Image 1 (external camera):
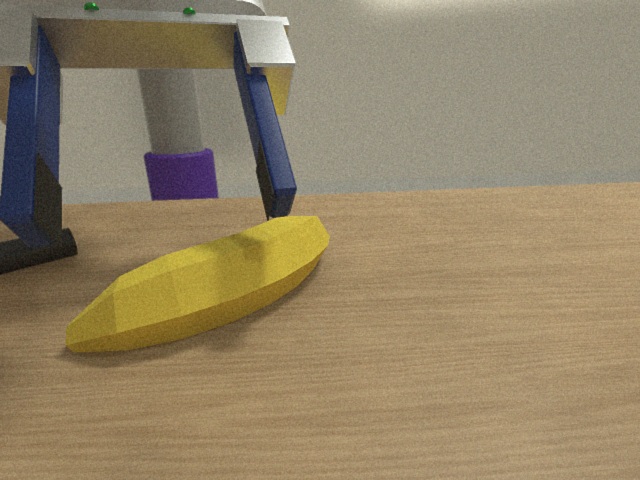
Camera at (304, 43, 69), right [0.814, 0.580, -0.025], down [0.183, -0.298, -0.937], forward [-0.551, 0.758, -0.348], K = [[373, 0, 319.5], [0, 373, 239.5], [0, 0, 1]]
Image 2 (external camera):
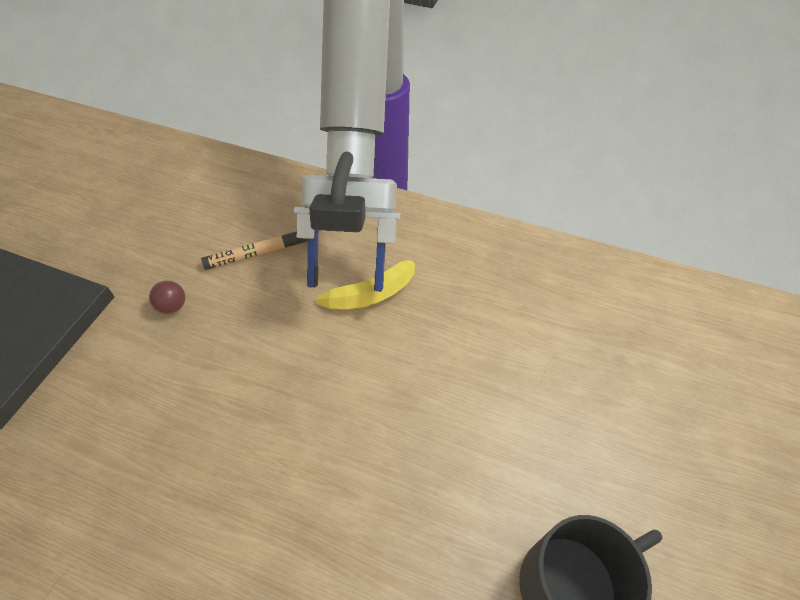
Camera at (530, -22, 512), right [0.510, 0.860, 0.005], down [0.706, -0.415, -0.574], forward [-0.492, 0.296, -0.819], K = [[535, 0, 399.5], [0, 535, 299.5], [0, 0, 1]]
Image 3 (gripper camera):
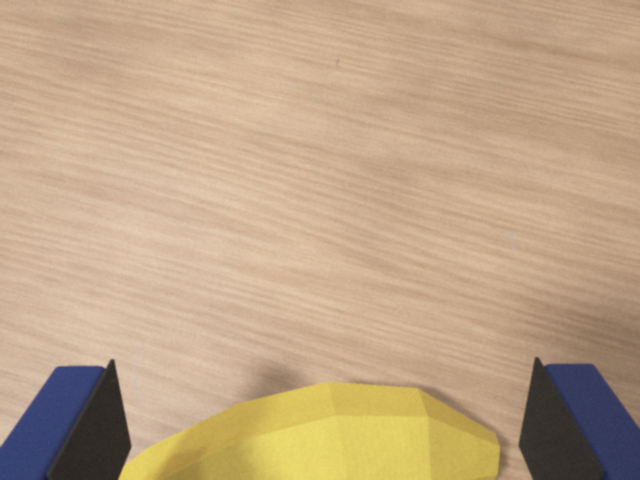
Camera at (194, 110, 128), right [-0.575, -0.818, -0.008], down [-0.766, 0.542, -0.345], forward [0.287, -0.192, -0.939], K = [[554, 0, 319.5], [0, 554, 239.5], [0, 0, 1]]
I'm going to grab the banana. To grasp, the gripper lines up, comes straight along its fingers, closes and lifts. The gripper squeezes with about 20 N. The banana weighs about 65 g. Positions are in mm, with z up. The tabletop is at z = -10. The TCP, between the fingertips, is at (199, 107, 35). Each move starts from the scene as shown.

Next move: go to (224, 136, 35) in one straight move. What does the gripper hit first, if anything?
Nothing

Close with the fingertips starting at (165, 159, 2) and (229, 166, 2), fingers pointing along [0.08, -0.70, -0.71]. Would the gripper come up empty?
No

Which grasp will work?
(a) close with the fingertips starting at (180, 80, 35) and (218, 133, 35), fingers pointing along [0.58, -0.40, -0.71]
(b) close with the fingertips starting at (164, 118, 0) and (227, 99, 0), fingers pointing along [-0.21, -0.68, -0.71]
(b)
